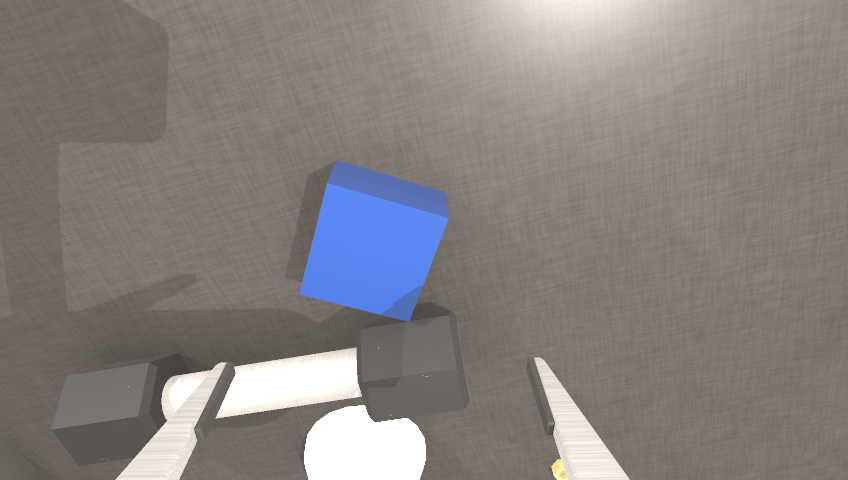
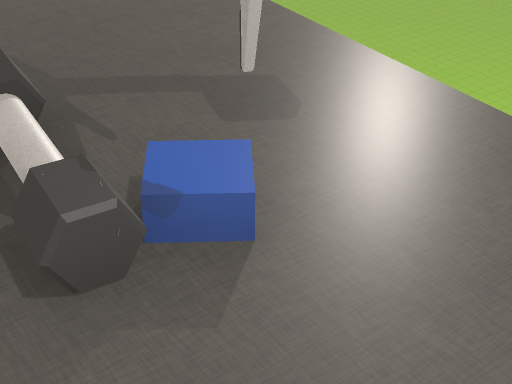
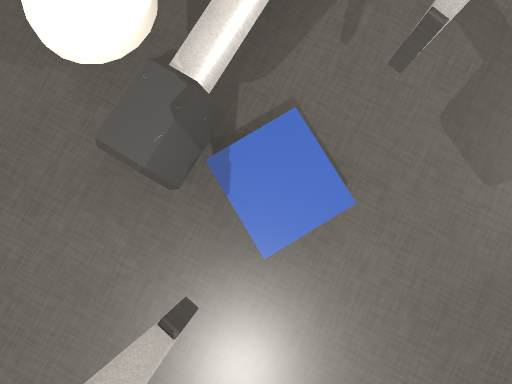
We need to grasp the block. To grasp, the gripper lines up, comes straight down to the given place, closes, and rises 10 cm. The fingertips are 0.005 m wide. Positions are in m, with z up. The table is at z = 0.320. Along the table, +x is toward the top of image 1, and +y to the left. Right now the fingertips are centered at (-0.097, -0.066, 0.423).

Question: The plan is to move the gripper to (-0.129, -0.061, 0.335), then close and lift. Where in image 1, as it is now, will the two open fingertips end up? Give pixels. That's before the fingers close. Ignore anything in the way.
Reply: (296, 290) and (471, 288)

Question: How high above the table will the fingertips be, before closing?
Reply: 0.015 m

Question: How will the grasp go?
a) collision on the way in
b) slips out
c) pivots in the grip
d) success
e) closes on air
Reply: b

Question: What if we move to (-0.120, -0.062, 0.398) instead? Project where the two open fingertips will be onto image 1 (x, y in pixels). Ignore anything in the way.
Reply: (257, 369) and (493, 366)

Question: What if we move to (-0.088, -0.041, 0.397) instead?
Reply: (177, 292) and (435, 288)
